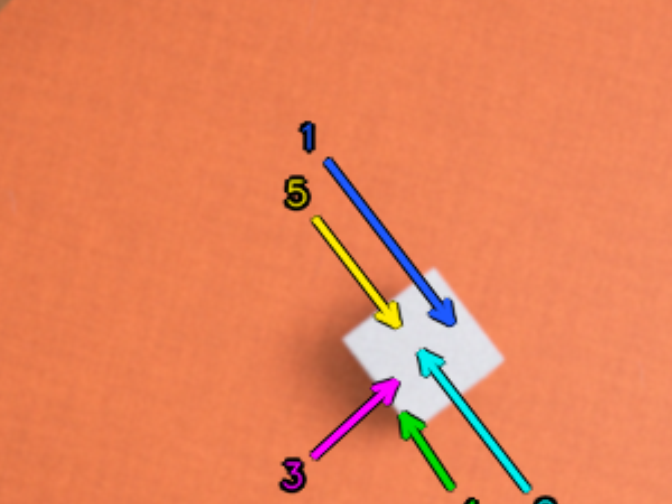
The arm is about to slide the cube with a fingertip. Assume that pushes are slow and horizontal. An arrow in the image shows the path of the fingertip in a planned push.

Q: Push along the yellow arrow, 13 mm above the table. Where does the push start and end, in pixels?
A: From (316, 219) to (396, 324)

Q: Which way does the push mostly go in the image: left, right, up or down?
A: down

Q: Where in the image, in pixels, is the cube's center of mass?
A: (423, 355)

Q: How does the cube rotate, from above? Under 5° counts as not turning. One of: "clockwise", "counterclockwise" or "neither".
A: neither
